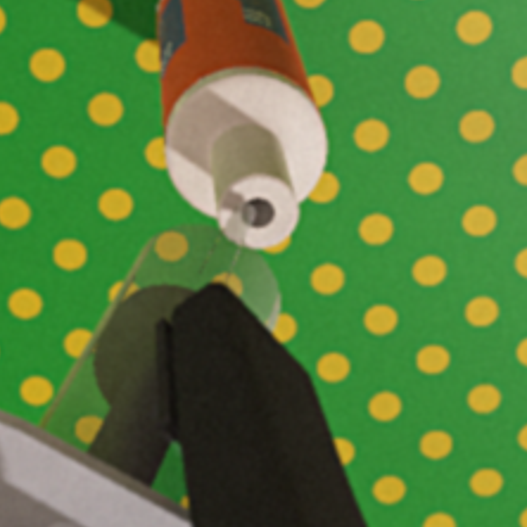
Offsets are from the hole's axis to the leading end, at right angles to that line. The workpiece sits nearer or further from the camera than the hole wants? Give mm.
Nearer, 1 mm.
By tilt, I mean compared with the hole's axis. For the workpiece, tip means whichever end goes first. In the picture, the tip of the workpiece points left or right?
right
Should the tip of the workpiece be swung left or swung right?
It should be swung left.
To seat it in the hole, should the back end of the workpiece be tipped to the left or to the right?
right
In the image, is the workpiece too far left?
Yes
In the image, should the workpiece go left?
No
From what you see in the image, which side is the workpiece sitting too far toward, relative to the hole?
The left
